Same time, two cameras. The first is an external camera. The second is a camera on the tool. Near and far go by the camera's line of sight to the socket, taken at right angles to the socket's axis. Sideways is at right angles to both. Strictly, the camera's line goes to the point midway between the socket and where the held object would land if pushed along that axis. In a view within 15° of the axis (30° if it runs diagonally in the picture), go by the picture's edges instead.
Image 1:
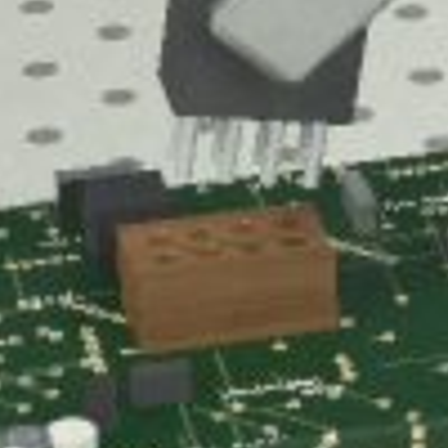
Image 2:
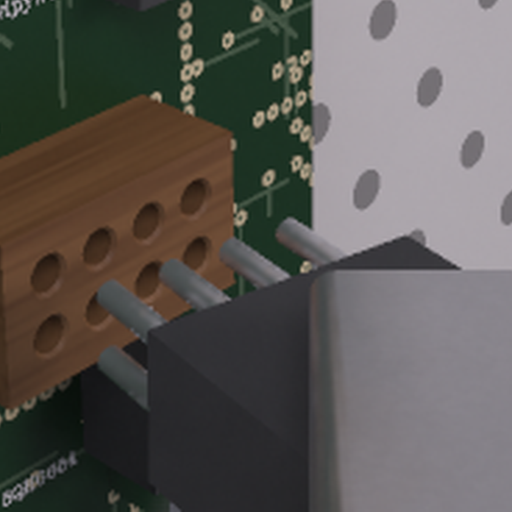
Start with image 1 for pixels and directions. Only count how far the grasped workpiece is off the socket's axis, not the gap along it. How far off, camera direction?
2 mm too close to the camera.

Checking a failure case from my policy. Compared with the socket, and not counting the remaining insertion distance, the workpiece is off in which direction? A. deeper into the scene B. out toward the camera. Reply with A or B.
B

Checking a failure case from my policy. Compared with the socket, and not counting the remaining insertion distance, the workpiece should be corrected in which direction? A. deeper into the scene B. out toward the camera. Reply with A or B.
A

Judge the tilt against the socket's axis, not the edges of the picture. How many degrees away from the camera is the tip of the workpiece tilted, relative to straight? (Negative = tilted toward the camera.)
-2°

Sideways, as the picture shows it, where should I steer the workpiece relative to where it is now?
Further left

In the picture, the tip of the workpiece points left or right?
left
